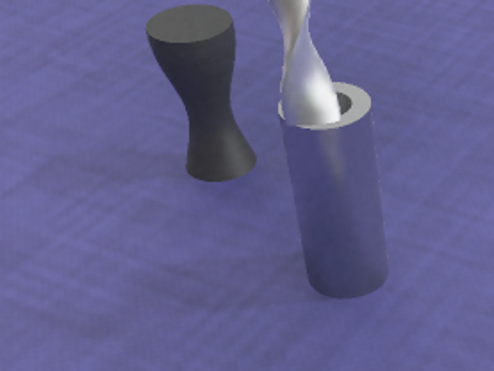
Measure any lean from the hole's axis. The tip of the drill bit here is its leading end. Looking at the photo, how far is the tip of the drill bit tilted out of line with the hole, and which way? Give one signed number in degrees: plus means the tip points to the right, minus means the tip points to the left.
3°
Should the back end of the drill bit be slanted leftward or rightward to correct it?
It should be slanted rightward.
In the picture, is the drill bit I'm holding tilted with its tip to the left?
No
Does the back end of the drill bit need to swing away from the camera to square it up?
No
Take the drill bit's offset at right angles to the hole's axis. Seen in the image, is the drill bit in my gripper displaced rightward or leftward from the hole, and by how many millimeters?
Leftward, 3.0 mm
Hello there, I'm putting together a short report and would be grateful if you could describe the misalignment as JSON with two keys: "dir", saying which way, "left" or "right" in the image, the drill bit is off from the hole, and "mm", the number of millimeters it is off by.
{"dir": "left", "mm": 3.0}
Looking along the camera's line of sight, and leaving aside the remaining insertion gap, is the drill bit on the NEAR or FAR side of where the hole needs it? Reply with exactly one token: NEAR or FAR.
NEAR
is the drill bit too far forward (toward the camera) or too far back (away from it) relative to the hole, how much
too far forward, 15.0 mm
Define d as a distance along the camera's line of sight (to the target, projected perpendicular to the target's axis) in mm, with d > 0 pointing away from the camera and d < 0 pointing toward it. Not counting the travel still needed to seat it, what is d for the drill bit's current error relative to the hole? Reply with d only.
-15.0
